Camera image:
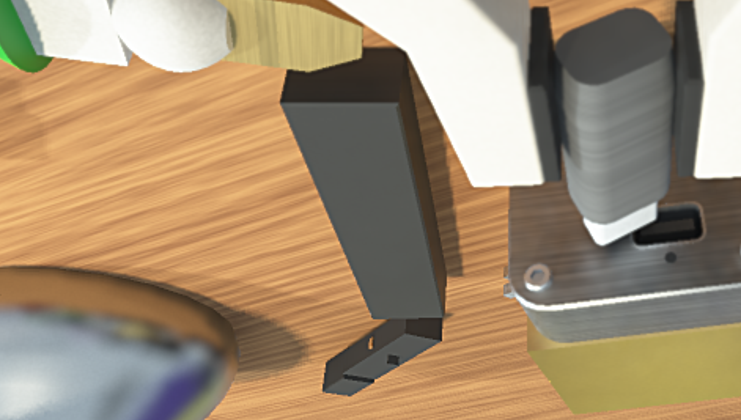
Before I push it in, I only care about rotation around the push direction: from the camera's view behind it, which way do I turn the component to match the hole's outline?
Clockwise
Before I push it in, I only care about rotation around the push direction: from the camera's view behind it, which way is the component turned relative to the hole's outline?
Counterclockwise
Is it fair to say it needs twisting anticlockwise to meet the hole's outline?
No
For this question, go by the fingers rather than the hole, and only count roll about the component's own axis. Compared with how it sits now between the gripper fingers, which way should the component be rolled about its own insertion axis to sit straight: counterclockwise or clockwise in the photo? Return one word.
clockwise
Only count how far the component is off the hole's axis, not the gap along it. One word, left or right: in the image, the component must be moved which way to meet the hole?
right
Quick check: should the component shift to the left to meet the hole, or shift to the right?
It should shift to the right.
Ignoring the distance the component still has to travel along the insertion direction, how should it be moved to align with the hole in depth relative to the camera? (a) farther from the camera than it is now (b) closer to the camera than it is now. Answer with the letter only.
b
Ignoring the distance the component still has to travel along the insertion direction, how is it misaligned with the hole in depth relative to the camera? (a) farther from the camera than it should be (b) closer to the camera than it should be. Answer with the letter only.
a
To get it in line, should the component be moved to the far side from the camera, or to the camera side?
To the camera side, 2 mm.
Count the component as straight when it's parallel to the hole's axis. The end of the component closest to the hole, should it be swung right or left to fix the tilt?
It should be swung right.
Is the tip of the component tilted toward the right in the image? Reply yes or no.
no
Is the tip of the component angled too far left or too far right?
Too far left
